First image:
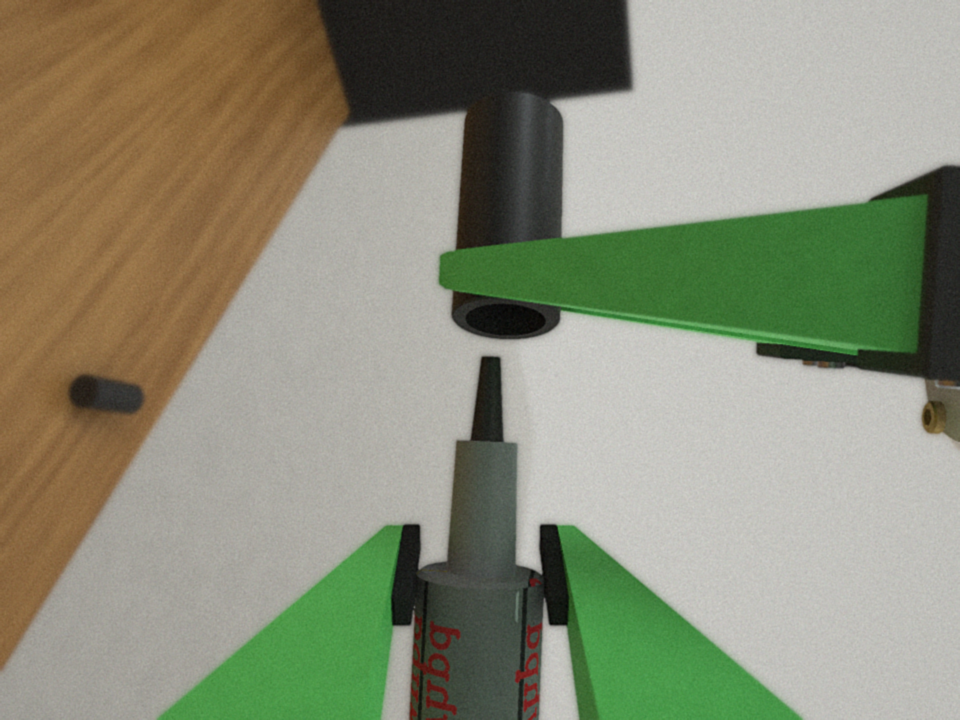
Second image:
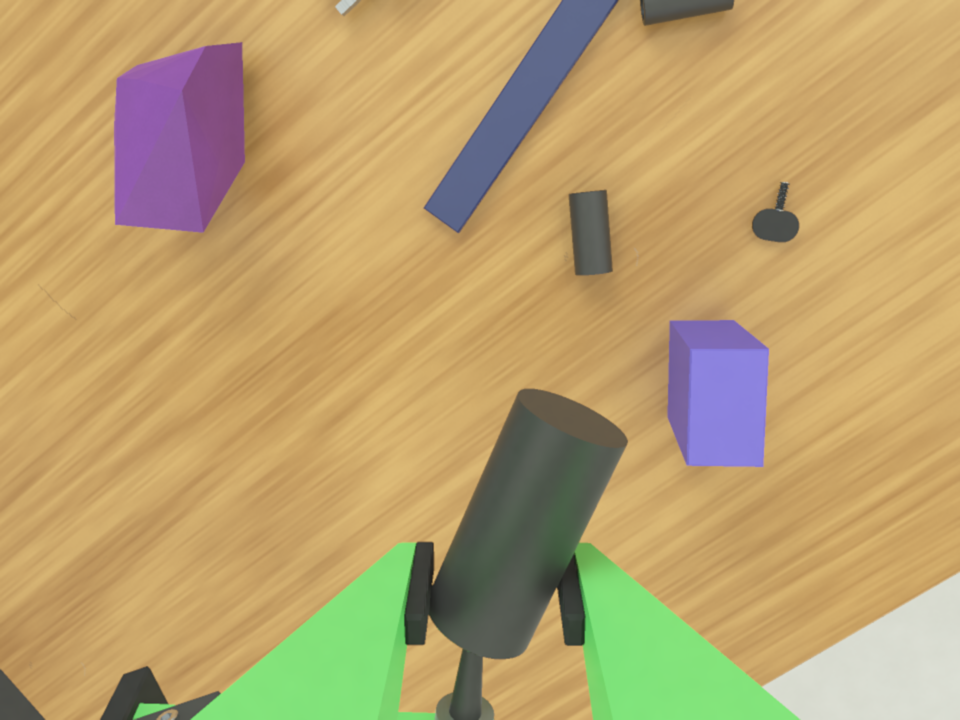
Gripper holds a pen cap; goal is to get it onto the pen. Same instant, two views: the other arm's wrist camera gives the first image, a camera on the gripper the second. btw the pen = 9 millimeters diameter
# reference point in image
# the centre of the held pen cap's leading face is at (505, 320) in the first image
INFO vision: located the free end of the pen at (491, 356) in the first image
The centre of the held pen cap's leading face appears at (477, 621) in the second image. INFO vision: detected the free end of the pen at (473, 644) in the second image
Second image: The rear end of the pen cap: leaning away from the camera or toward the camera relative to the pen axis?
Away

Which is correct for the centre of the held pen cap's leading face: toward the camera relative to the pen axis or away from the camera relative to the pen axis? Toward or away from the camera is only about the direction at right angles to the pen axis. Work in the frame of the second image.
Toward

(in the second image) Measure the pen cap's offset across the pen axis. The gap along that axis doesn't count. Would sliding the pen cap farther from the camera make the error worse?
No

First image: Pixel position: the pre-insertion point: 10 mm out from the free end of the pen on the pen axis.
(494, 280)

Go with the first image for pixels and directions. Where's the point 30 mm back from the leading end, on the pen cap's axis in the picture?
(513, 127)

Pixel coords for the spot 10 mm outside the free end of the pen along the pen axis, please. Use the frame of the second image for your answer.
(481, 579)

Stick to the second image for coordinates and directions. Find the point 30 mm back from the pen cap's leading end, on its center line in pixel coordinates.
(571, 419)

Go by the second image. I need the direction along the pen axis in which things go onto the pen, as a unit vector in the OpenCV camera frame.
[-0.11, 0.95, 0.30]

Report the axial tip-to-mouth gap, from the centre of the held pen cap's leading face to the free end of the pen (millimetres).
4.8 mm

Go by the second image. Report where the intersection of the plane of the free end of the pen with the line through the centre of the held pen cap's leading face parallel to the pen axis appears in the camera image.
(473, 652)

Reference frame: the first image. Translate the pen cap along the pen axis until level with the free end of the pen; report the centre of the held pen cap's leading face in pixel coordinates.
(503, 356)

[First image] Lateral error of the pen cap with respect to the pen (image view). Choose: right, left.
Right

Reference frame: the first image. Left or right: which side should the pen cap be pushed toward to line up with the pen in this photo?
left
